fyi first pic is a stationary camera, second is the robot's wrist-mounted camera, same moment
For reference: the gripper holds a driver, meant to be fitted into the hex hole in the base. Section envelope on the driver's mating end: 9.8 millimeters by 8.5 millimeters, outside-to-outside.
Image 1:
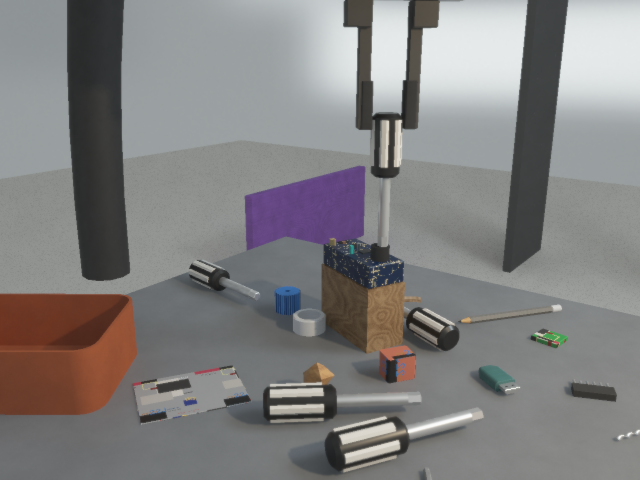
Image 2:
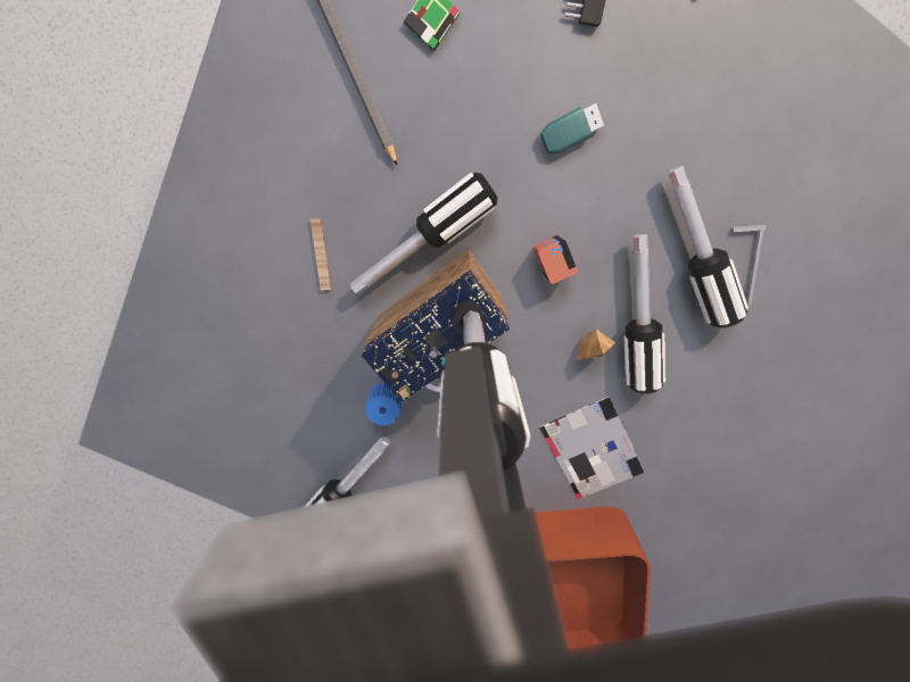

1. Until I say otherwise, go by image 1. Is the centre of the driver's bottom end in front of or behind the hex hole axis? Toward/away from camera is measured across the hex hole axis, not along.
in front
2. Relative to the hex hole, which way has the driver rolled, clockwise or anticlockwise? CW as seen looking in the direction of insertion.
clockwise
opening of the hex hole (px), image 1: (380, 245)
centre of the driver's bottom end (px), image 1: (382, 246)
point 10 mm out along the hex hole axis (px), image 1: (380, 234)
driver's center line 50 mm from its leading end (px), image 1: (384, 191)
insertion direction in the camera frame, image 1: [0.00, 0.96, 0.29]
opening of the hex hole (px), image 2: (468, 322)
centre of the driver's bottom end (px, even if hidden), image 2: (472, 318)
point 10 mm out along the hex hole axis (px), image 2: (469, 328)
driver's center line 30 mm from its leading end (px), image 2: (474, 338)
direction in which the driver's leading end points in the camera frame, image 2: [0.01, -0.36, 0.93]
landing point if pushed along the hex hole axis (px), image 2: (472, 318)
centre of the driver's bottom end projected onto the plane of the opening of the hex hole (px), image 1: (382, 246)
